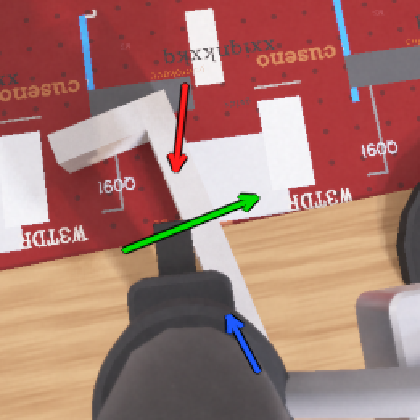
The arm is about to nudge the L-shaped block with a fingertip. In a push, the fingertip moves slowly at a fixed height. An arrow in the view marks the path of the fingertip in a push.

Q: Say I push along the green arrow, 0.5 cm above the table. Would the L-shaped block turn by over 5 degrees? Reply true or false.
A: true
